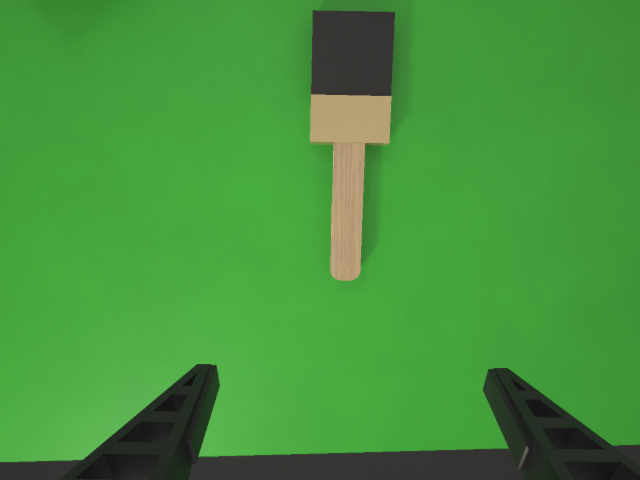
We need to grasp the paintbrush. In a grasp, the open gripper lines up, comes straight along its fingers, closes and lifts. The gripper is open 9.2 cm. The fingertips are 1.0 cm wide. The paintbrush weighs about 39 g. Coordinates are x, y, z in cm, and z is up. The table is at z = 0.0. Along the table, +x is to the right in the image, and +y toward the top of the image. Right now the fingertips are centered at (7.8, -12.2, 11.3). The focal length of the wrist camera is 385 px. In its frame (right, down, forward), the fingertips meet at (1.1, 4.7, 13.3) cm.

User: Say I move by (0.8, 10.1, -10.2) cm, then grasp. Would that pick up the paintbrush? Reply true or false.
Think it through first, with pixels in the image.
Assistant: Open fingertips: (275, 124) and (435, 125)
Their height above the table: 1.1 cm
Way in: clear.
The fingers overlap it by 0.3 cm from their tips.
Width at the pads: 4.4 cm
Once gripped, the pads press on it head-on.
Weight: about 39 g
Center of mass: (349, 130)
The pads can hold that.
Answer: true

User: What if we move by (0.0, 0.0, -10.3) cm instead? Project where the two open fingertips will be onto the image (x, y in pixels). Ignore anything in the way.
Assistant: (264, 294) and (415, 296)

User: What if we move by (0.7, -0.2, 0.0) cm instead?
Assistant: (238, 379) and (504, 383)

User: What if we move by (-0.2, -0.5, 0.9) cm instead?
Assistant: (204, 404) and (488, 408)

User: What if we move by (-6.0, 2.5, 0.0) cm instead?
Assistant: (40, 305) and (310, 308)

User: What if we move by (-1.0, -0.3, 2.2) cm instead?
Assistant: (165, 420) and (482, 425)

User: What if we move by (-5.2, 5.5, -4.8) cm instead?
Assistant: (129, 208) and (332, 210)

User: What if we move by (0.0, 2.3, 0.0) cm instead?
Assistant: (216, 309) and (488, 312)
